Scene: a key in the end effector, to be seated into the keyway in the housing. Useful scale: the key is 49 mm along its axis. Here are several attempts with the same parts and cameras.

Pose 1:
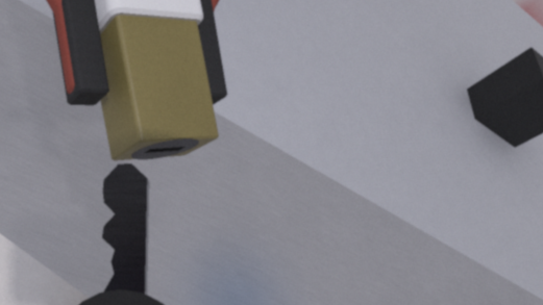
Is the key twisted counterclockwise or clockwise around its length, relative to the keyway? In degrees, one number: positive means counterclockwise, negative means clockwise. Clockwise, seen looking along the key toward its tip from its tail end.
+39

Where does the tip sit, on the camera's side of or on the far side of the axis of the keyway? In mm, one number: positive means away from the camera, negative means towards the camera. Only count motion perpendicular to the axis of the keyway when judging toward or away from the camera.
-10.9

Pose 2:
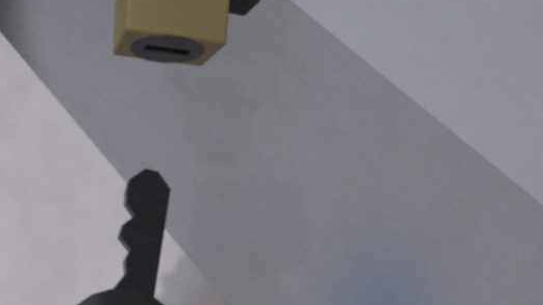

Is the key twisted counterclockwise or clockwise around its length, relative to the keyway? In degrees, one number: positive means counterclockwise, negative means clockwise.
+1

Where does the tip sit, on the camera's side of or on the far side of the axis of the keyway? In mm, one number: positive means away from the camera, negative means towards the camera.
-0.7

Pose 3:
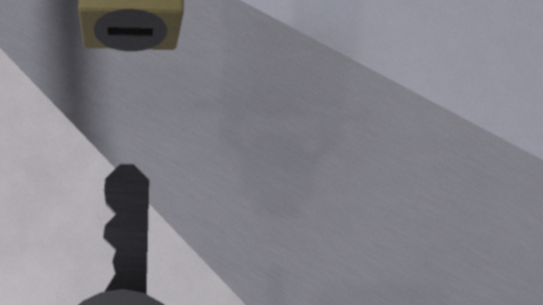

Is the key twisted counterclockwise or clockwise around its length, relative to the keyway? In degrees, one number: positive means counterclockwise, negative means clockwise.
0

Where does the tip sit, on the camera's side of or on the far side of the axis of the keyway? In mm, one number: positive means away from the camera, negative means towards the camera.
+0.1

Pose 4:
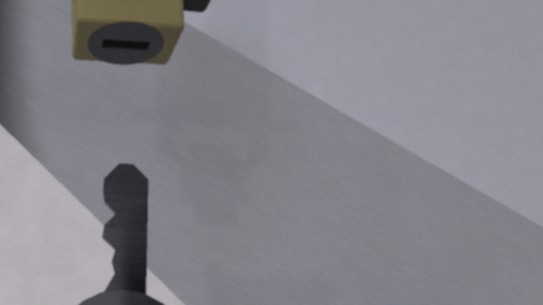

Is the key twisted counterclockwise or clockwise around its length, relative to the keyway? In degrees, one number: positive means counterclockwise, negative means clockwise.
+9

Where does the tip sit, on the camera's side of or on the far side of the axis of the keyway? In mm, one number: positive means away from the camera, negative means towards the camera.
+3.5

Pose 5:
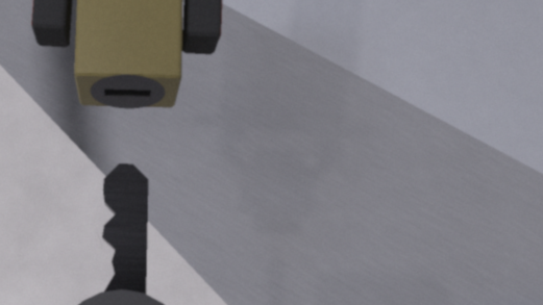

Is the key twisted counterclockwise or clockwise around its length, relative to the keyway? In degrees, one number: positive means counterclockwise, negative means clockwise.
0

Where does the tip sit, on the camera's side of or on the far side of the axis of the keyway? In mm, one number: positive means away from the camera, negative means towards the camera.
0.0
